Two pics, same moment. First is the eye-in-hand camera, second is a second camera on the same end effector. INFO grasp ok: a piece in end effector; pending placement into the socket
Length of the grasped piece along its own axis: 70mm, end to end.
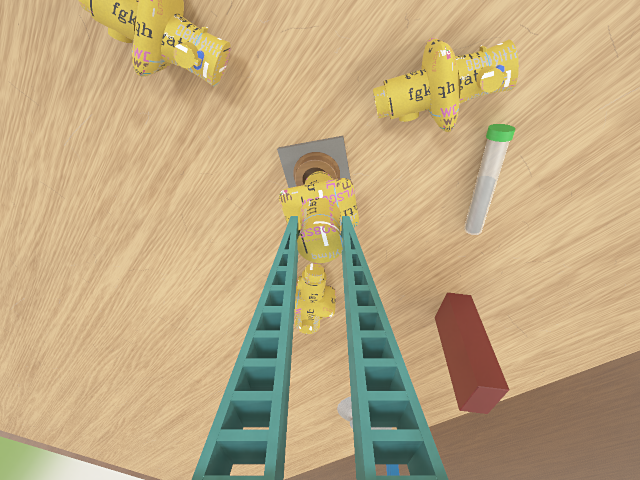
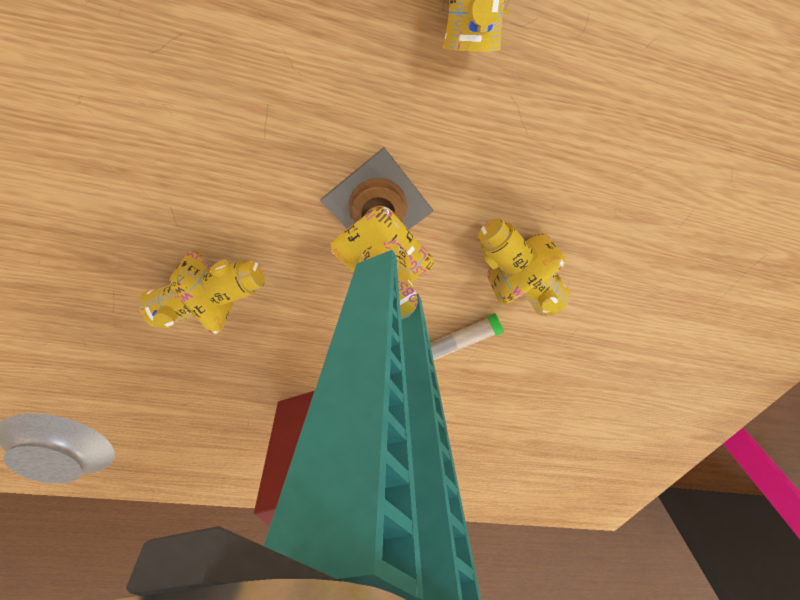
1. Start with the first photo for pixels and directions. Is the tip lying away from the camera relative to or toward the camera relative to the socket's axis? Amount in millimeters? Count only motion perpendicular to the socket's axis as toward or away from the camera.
0 mm

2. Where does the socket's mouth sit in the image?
(315, 180)

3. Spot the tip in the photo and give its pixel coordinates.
(320, 181)

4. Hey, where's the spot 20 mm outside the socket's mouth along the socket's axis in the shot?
(313, 194)

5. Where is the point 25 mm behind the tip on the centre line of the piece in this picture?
(320, 200)

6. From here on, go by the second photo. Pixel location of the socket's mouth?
(378, 213)

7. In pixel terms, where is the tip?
(379, 218)

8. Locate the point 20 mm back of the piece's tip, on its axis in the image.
(381, 238)

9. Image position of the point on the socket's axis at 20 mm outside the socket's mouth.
(379, 230)

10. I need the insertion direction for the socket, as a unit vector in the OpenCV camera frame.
[-0.05, -0.60, 0.80]

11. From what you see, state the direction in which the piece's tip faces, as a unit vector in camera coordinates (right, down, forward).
[-0.08, -0.65, 0.76]

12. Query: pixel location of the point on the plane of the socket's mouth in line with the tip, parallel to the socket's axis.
(379, 218)

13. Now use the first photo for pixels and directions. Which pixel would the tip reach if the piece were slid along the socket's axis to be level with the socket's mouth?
(320, 181)

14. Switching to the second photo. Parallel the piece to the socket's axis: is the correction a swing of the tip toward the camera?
no

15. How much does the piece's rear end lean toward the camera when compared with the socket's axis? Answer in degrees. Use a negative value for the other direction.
-4
